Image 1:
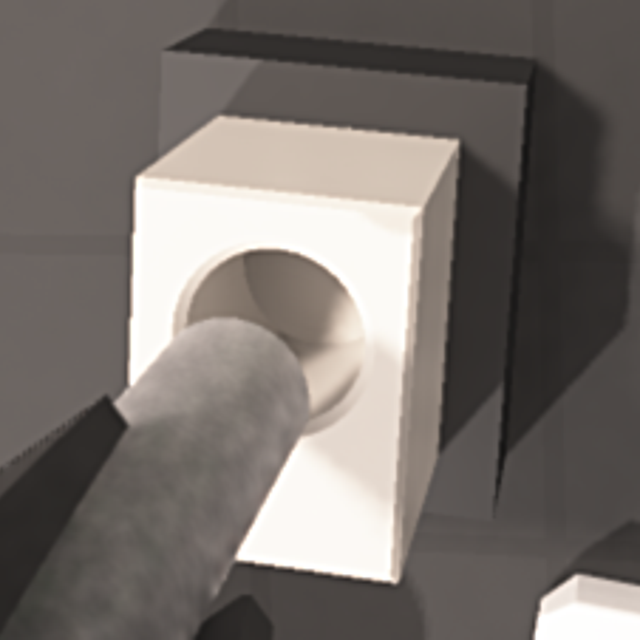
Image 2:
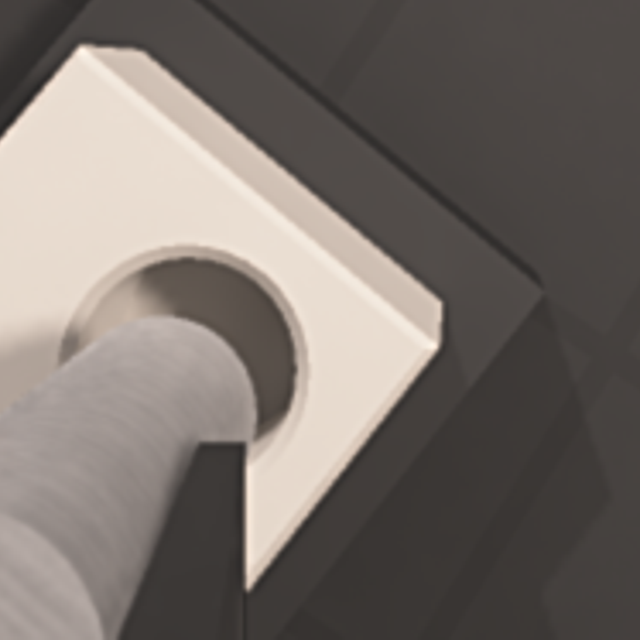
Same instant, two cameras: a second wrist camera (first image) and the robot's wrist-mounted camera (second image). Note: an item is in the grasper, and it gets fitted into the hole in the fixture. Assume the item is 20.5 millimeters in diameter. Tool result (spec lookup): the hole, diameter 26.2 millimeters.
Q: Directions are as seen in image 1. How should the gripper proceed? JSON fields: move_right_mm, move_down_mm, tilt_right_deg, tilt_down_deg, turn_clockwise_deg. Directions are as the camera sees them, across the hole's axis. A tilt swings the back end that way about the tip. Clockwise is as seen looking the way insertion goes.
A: {"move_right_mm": -0.3, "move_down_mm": 1.1, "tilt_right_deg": 0, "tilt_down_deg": 0, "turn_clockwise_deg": 0}

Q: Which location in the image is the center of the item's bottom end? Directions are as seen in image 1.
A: (229, 396)

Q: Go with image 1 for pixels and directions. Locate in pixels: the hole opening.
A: (271, 341)

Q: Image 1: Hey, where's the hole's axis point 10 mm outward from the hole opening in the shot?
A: (250, 371)

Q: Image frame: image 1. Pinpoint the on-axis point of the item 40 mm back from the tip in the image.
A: (100, 582)

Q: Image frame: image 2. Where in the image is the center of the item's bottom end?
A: (157, 418)

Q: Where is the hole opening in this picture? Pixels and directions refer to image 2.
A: (182, 374)

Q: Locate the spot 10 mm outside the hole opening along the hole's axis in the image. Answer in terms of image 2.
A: (167, 391)

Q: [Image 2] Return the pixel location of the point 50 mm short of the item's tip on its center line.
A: (28, 571)

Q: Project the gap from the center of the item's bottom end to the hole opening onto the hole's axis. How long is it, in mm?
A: 19.7 mm

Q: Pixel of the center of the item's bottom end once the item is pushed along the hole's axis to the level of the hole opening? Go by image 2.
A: (189, 382)

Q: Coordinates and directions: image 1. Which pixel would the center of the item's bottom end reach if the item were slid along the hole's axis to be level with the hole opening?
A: (273, 333)

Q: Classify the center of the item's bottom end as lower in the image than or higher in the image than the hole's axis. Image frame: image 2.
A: lower

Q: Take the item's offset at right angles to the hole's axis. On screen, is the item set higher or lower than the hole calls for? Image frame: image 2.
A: lower
